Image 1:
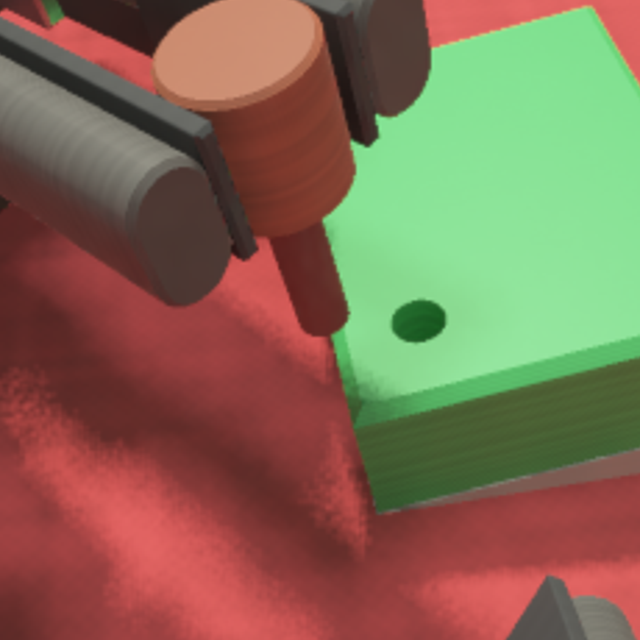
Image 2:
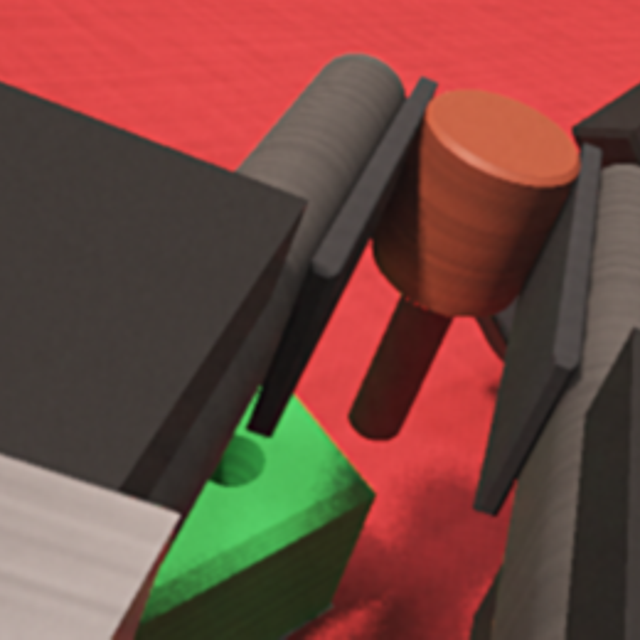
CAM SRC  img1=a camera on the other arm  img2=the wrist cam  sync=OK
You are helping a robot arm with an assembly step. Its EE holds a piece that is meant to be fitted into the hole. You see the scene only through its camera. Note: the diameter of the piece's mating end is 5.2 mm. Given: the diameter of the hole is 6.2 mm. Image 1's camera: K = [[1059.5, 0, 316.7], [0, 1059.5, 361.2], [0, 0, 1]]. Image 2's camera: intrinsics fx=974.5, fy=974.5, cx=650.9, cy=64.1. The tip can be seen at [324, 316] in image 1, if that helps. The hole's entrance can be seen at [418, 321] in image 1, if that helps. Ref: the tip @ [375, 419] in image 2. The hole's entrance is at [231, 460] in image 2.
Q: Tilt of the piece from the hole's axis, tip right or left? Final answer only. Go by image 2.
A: Left

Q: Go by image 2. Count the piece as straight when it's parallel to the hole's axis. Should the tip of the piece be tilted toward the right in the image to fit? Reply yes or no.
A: yes

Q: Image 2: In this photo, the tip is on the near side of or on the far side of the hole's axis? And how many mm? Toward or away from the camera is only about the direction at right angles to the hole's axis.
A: Near side, 1.6 mm

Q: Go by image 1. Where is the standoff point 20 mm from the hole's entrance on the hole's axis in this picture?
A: [391, 186]

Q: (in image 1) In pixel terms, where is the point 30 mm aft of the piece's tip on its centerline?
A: [243, 73]

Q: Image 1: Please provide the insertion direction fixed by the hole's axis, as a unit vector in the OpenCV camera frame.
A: [0.20, 0.61, 0.76]

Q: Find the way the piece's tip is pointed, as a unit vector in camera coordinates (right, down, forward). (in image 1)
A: [0.21, 0.59, 0.78]

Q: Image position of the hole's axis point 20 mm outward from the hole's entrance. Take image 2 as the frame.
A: [287, 301]

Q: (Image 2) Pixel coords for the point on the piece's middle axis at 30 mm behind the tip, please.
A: [495, 157]

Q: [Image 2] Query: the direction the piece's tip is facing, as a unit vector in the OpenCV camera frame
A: [-0.42, 0.84, 0.33]

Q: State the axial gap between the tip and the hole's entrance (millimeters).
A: 11.3 mm

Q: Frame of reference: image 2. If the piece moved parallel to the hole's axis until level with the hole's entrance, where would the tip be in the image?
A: [340, 503]

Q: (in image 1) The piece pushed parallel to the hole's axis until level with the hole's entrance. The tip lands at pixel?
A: [344, 384]

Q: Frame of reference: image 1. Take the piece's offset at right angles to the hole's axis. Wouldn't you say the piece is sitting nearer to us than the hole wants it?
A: Yes

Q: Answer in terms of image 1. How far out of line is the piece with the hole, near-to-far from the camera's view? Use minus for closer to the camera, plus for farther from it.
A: -6.1 mm
